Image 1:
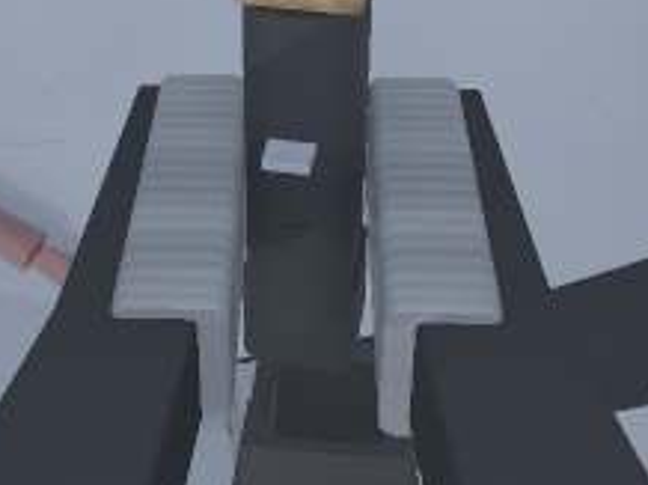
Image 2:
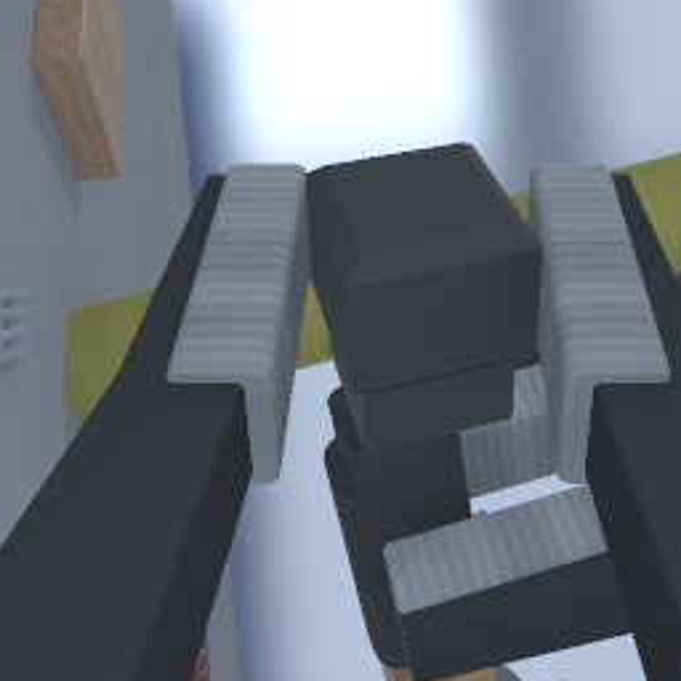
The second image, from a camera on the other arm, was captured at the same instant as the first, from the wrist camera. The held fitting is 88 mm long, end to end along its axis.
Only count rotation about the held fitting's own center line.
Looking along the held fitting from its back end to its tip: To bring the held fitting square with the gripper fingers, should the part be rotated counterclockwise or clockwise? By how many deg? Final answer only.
10° counterclockwise

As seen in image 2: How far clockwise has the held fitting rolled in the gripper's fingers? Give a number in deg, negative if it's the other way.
-10

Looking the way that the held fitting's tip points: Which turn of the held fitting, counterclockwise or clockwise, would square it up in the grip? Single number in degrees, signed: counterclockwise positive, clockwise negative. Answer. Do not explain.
10

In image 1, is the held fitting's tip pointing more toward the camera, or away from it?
Away
